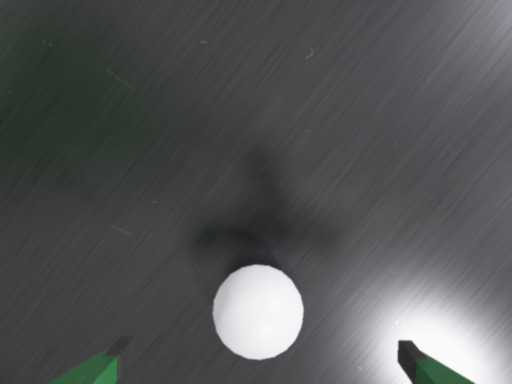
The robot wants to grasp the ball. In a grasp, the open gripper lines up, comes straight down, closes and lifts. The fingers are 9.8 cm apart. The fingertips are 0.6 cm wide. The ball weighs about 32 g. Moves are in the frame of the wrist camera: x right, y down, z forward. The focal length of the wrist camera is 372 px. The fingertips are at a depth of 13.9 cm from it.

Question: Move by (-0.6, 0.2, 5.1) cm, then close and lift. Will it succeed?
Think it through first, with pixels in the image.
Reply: Open fingertips: (155, 310) and (346, 312)
Their height above the table: 2.8 cm
Way in: clear.
The fingers overlap it by 1.9 cm from their tips.
Width at the pads: 4.4 cm
Once gripped, the pads press on it about 10° from head-on.
Weight: about 32 g
Center of mass: (257, 310), 0.1 cm horizontally from the middle of where it's gripped
The pads can hold that.
Answer: Yes.
